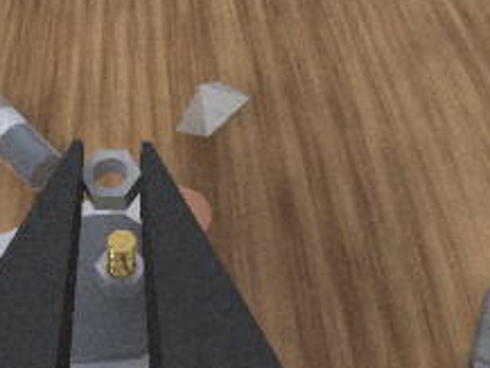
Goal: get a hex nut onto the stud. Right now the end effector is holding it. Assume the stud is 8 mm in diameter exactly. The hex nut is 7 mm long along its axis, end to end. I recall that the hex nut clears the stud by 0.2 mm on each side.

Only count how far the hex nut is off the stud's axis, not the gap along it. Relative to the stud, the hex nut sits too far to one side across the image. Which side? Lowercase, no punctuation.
left
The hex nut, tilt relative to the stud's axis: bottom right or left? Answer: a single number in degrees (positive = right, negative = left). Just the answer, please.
5
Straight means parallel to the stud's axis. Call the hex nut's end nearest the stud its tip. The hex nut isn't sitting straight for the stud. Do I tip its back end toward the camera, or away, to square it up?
Away
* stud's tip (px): (122, 240)
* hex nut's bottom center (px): (112, 188)
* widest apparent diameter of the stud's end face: 29 px
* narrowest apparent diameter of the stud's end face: 23 px
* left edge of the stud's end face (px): (107, 240)
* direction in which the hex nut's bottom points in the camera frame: [0.07, 0.56, 0.82]
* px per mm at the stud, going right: 3.8
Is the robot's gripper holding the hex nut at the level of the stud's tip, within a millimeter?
no
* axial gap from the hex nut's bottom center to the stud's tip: 22.7 mm
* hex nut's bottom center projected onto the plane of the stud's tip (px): (111, 244)
